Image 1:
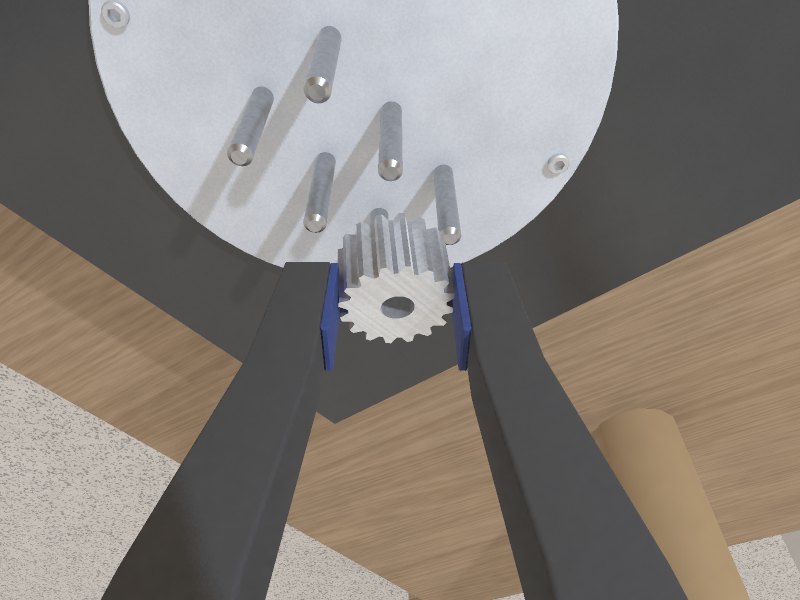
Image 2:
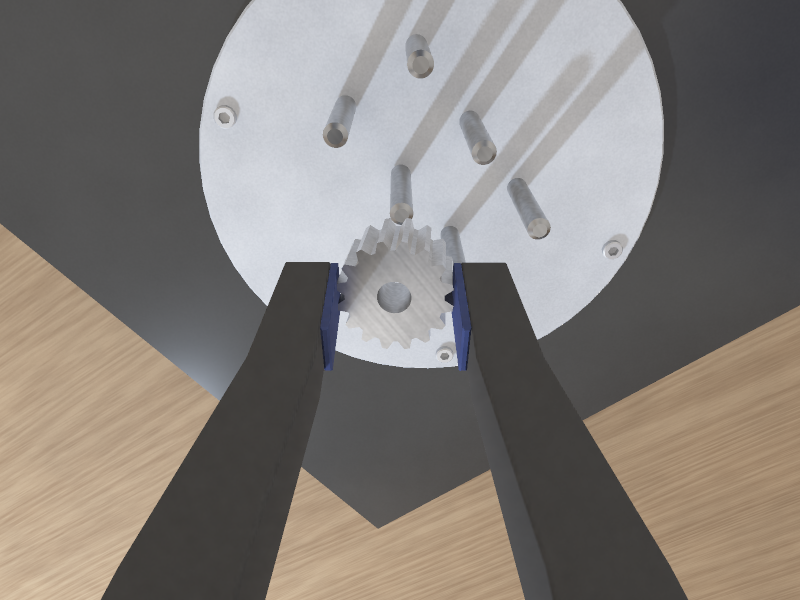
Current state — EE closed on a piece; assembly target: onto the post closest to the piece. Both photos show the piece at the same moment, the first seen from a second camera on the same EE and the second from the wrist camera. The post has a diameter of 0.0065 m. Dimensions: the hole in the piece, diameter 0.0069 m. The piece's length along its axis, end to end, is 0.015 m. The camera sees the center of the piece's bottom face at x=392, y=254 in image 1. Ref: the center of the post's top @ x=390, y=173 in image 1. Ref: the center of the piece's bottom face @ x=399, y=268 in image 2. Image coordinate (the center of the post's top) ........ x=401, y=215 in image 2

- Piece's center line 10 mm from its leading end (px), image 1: x=395, y=288
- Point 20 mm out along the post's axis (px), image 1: x=389, y=218
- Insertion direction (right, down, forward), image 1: [0.00, -0.69, 0.72]
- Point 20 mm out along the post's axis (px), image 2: x=402, y=246
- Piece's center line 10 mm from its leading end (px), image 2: x=396, y=287
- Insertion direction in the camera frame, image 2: [-0.01, -0.51, 0.86]
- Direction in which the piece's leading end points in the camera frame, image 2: [0.07, -0.43, 0.90]
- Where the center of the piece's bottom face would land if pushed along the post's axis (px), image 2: x=399, y=213
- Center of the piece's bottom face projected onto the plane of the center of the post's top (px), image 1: x=392, y=175

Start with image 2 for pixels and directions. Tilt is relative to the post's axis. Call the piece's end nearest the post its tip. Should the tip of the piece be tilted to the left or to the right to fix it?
The tip should be tilted to the left.

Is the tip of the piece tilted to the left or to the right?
The tip is tilted to the right.

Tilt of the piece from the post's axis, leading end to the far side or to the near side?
Far side

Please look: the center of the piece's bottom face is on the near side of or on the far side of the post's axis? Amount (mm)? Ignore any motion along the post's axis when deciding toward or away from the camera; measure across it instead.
0.7 mm to the near side

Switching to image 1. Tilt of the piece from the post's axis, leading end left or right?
Left

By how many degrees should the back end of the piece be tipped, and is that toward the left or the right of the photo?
5°, toward the left.
